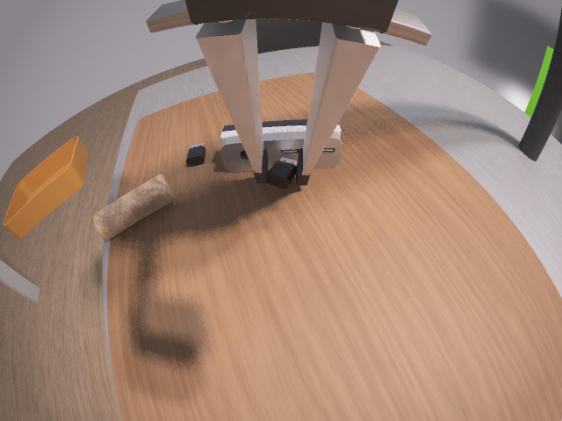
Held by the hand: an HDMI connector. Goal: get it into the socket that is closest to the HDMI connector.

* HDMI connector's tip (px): (290, 161)
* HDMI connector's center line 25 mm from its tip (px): (278, 179)
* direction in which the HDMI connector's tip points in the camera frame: [0.37, -0.67, 0.65]
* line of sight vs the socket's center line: 37°
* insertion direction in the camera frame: [0.00, -0.78, 0.63]
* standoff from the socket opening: 8.1 mm
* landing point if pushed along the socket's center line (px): (290, 155)
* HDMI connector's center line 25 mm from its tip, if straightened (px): (291, 183)
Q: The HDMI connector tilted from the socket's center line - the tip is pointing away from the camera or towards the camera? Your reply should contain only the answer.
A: away
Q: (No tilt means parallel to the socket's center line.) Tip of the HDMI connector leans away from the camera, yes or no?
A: Yes
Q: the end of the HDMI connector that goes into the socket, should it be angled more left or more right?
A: left
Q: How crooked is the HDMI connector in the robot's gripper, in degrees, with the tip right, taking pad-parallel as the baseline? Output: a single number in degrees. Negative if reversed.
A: 20
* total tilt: 23°
